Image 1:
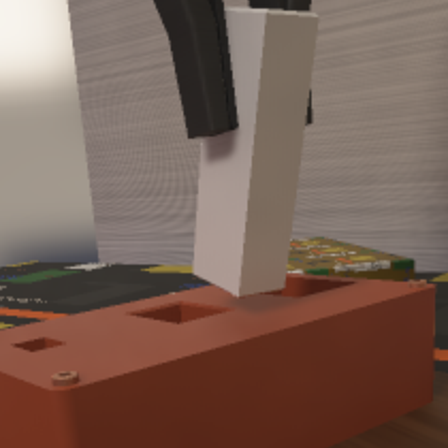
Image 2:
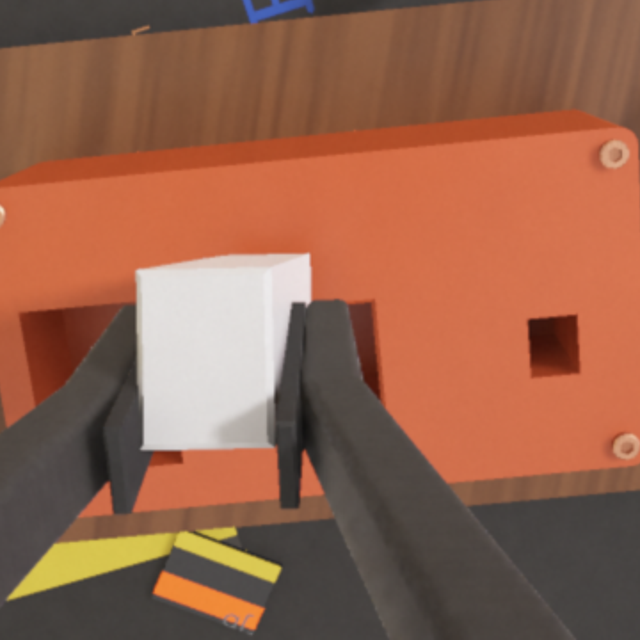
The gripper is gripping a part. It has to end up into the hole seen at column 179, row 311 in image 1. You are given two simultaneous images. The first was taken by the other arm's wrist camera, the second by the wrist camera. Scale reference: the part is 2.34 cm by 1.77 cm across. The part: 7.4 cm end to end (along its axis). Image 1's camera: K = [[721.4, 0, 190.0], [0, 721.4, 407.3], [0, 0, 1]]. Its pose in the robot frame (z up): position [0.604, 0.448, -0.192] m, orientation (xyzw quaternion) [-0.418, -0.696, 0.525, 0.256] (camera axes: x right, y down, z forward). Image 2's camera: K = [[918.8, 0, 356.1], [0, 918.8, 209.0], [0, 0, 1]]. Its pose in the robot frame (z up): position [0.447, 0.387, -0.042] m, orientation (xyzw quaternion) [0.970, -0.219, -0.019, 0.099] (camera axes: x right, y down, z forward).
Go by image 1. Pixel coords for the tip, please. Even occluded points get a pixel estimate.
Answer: (237, 283)
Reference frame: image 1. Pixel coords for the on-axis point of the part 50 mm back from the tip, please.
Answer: (254, 110)
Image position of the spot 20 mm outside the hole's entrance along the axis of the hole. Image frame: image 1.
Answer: (173, 248)
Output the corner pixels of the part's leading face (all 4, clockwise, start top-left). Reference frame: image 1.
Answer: (196, 276), (236, 269), (279, 290), (238, 298)
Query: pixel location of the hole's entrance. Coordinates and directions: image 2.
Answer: (327, 367)
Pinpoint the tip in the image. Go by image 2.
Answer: (268, 310)
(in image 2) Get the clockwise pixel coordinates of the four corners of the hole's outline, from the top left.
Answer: (270, 312), (371, 303), (383, 421), (284, 430)
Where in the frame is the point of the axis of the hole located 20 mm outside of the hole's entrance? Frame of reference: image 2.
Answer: (325, 404)
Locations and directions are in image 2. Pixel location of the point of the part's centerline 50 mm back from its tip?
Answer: (232, 337)
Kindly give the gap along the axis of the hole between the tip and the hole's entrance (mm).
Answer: 9 mm
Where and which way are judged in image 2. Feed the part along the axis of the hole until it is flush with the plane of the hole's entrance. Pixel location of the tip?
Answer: (272, 298)
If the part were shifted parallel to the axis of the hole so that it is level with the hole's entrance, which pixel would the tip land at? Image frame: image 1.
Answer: (239, 310)
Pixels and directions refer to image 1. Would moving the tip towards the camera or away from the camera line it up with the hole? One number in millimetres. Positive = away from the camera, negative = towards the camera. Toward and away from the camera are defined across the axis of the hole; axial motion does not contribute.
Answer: 7
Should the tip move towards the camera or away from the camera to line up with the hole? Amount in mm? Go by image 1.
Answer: Away, 7 mm
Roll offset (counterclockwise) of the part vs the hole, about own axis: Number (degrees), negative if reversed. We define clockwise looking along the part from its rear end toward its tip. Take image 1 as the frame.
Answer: -4
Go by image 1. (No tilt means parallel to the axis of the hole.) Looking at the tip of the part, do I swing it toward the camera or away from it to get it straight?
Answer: Toward
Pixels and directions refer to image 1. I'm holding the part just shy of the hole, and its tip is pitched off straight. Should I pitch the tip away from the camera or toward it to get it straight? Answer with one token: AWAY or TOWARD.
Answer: TOWARD
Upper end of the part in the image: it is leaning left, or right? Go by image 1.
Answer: right
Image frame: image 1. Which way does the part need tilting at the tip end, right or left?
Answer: Right
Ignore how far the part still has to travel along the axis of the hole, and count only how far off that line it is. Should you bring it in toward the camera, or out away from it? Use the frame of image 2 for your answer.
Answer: Out away from it
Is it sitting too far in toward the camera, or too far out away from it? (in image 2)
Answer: Too far in toward the camera
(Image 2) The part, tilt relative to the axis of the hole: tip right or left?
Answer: Right
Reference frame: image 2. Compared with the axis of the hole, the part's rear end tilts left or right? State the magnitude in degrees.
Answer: Left, 3 degrees
